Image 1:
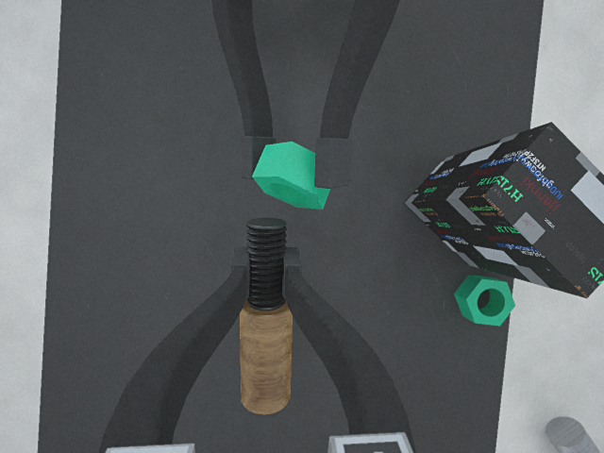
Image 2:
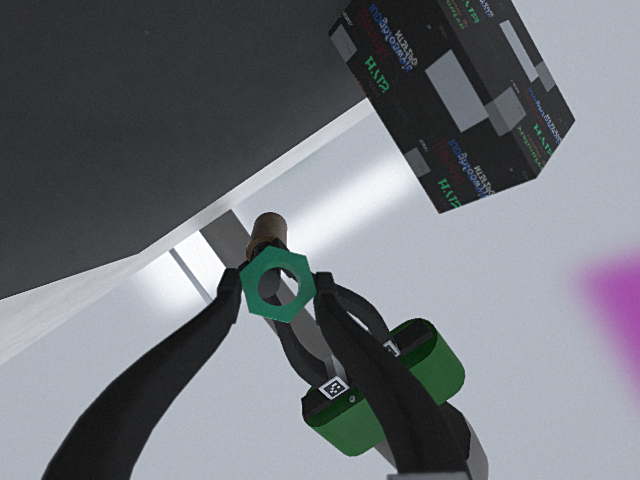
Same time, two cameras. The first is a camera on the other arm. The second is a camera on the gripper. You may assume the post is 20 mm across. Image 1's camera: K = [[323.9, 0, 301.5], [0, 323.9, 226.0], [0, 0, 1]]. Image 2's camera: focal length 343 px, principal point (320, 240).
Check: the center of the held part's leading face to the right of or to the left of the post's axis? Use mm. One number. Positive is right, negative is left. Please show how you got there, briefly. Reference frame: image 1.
Leading end at (288, 193), post at (266, 221)
Gap along the axis ≈ 14.2 mm
Pushed straight on, it lands at (287, 222)
Its miss has a component of 20.8 px right
Scale that way ≈ 2.07 px/mm
Offset = 20.8 / 2.07 = 10.0 mm
=> 10.0
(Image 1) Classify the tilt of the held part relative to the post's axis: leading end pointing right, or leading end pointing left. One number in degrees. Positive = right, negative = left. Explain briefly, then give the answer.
Leading end at (288, 193)
10 mm back along its center line: (295, 175)
If it were straight, that would be at (288, 172)
The difference has a component of 7.5 px right
At about 2.12 px/mm, that's 7.5 / 2.12 = 3.5 mm
Its tail end leans asin(3.5 / 10) = 20° that way, so its leading end points left
=> -20
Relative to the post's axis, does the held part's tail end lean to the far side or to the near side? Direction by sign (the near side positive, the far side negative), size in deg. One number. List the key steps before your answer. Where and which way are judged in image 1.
If it were straight, the held part would be seen about 81° from end-on
It's seen about 107° from end-on
Its tail end leans 107 - 81 = 26° to the far side, so its leading end points to the near side
=> -26
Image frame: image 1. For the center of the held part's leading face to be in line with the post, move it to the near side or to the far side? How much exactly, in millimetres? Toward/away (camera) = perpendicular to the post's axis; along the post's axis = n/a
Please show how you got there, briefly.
Image 1: leading end at (288, 193), post at (266, 221)
Image 2: leading end at (278, 287), post at (262, 283)
Let g be the gap along the axis, d the offset away from image 1's camera, and s the offset to the right in image 1
s ≈ 10.0 mm
In image 1 it looks 13.3 mm out along the axis: 0.97 g + 0.24 d - 0.01 s = 13.3
In image 2 it looks 0.9 mm out along the axis: 0.45 g - 0.63 d - 0.64 s = 0.9
Solving: g = 14.2 mm, d = -1.5 mm
=> 1.5 mm to the far side
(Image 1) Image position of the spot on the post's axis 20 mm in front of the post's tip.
(267, 180)
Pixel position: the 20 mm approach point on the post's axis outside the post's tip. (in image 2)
(259, 301)
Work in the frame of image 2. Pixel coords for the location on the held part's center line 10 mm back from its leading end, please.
(278, 284)
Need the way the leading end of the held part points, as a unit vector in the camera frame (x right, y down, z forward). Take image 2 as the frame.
[-0.13, 0.24, 0.96]
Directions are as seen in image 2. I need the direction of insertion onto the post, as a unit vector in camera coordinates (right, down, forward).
[-0.09, -0.33, 0.94]
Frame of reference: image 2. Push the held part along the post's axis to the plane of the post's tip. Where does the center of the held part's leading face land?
(278, 275)
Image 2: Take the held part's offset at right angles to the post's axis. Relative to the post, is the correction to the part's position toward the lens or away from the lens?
Away from the lens
